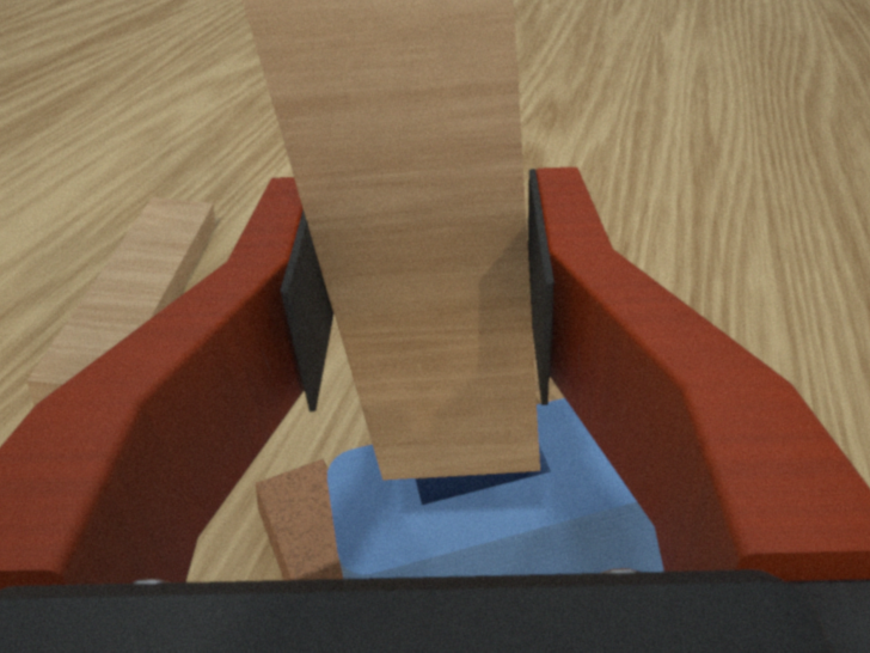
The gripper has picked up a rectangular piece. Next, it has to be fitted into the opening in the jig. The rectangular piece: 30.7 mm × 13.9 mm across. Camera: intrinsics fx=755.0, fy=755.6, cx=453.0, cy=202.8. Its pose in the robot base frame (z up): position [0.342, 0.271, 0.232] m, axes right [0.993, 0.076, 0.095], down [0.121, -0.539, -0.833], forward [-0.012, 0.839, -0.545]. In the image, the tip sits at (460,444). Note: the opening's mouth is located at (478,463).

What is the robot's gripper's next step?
Swing the rectangular piece's rear end 3.5° right and 3.4° away from the camera, pivoting on its tip. Roll it 14.6° counterclockwise, as seen from its rear end. Shift the rectangular piece 3.8 mm right and 14.2 mm away from the camera. Then slide it straight in.
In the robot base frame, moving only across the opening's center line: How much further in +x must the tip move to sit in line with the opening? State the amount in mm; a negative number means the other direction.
2.3
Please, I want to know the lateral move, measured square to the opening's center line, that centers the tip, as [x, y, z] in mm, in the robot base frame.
[2.3, 14.5, 1.0]
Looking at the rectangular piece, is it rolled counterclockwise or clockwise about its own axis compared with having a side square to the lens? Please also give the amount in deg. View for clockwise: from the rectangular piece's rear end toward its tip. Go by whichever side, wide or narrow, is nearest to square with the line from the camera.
7.7° clockwise
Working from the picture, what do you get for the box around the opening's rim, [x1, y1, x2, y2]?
[408, 424, 551, 505]
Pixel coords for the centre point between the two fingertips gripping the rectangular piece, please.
(428,232)
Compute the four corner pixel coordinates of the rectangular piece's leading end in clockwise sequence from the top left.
(387,419), (533,410), (540,470), (382,480)
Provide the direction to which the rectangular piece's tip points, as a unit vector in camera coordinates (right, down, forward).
[0.10, 0.78, 0.62]
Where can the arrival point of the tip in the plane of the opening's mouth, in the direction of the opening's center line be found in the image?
(465,518)
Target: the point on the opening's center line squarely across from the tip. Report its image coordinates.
(476,388)
